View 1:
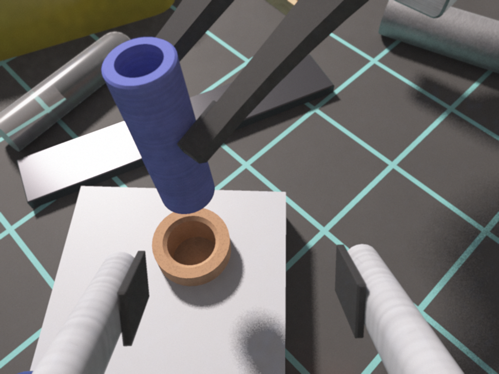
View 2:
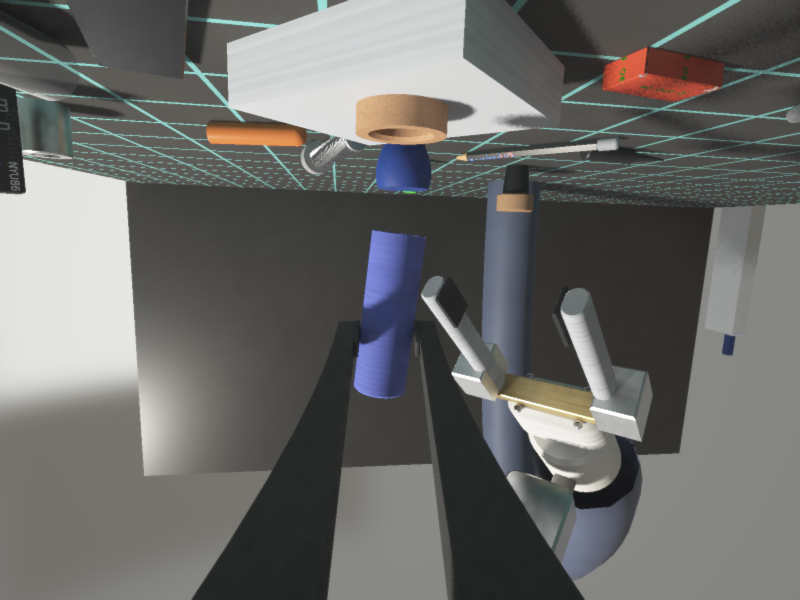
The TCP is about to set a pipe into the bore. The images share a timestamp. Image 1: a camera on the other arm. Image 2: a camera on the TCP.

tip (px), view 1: [187, 190]
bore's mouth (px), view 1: [190, 240]
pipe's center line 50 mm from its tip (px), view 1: [149, 89]
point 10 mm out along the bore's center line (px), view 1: [187, 230]
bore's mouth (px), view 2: [401, 135]
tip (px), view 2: [399, 233]
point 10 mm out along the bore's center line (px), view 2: [400, 164]
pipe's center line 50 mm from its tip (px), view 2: [382, 363]
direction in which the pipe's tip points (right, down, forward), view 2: [0.13, -0.98, -0.16]
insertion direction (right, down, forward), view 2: [0.03, -0.99, -0.16]
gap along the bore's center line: 35.4 mm
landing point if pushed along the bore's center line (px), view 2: [402, 132]
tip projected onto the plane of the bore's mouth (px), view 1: [199, 233]
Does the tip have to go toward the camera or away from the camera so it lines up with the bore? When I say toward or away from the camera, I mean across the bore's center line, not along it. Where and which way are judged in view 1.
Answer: toward
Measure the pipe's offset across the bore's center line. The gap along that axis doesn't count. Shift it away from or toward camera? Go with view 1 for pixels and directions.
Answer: Toward
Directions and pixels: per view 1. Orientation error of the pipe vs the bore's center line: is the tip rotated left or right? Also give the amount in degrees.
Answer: right, 3 deg
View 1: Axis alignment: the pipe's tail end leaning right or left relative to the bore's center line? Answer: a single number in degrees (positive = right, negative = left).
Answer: -3
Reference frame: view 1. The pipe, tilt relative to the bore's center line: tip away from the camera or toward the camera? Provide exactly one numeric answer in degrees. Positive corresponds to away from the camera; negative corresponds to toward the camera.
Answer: -4
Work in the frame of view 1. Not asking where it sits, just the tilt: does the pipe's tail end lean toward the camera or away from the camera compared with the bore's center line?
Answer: away
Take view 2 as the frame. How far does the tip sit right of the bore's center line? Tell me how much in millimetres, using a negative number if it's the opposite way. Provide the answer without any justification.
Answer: 0.4
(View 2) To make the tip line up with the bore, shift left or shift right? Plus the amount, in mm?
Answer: left, 0.4 mm
